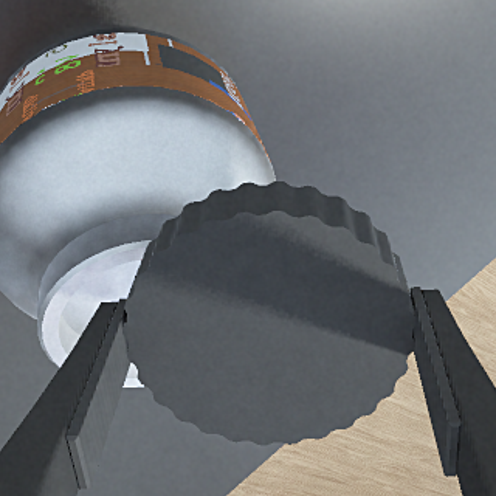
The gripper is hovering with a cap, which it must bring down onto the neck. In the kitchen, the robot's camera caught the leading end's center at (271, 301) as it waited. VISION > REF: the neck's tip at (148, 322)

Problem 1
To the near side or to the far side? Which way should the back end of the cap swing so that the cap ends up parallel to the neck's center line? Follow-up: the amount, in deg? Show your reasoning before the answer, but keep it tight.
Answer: If it were straight, the cap would be seen about 49° from end-on
It's seen about 37° from end-on
Its back end leans 49 - 37 = 12° to the near side, so its leading end points to the far side
=> Far side, 12 degrees
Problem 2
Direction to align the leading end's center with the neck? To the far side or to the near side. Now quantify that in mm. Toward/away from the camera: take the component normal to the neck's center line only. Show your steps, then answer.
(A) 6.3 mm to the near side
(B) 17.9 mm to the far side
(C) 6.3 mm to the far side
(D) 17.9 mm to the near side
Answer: Leading end at (271, 301), neck at (148, 322)
Gap along the axis ≈ 19.4 mm
Pushed straight on, it lands at (250, 240)
Its miss has a component of 53.3 px to the near side
Scale that way ≈ 2.97 px/mm
Offset = 53.3 / 2.97 = 17.9 mm
=> B
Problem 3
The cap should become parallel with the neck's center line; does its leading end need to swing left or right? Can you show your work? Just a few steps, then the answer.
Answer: Leading end at (271, 301)
10 mm back along its center line: (270, 333)
If it were straight, that would be at (284, 338)
The difference has a component of 12.9 px left
At about 5.09 px/mm, that's 12.9 / 5.09 = 2.5 mm
Its back end leans asin(2.5 / 10) = 14° that way, so its leading end points right
=> Left
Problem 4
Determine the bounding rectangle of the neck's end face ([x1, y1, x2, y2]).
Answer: [42, 246, 246, 387]
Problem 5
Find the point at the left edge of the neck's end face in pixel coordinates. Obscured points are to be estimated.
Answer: (46, 349)
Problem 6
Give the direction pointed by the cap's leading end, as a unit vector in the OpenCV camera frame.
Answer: [0.00, -0.41, 0.91]
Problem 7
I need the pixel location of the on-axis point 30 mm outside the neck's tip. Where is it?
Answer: (163, 432)
